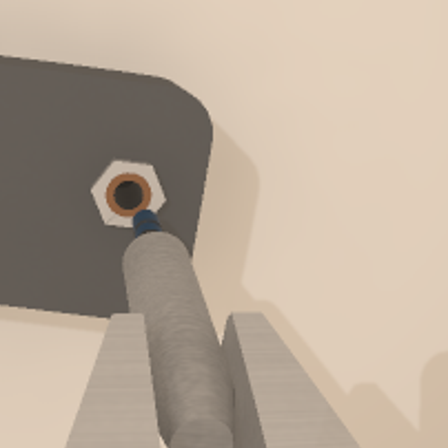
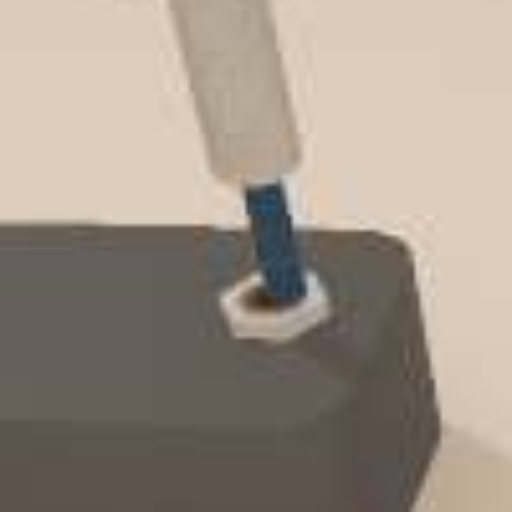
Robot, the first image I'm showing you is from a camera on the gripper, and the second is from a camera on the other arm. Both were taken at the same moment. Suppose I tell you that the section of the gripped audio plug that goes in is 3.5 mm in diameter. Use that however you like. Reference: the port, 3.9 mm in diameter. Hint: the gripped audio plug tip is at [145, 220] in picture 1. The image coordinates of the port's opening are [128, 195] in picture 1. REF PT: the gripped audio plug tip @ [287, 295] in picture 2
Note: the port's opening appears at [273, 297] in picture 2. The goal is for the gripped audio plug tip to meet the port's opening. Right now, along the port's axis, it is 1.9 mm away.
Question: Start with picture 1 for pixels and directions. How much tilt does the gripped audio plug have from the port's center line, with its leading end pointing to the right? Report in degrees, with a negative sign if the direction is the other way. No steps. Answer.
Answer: 0
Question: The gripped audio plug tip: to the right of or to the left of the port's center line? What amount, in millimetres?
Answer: right, 2.1 mm
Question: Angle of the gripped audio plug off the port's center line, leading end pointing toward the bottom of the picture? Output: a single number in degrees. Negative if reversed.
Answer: -6
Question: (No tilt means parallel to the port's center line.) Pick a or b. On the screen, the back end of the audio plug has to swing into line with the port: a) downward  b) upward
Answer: b
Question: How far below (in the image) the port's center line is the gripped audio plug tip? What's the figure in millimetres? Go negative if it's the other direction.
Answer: 3.0
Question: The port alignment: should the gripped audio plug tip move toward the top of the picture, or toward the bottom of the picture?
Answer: up
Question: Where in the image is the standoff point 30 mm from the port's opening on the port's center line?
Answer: [149, 260]
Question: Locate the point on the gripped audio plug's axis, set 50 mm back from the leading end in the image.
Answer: [201, 444]
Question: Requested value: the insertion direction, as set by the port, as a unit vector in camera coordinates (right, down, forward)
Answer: [-0.01, -0.30, 0.96]
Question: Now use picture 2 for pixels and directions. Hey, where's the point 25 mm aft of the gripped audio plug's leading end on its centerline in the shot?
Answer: [229, 45]
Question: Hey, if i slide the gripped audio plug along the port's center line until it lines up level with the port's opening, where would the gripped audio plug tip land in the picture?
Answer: [291, 314]
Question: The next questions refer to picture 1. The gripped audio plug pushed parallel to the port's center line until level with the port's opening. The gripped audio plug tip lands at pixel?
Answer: [143, 217]
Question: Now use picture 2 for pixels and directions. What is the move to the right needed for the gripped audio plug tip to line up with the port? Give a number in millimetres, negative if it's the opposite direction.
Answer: -1.3
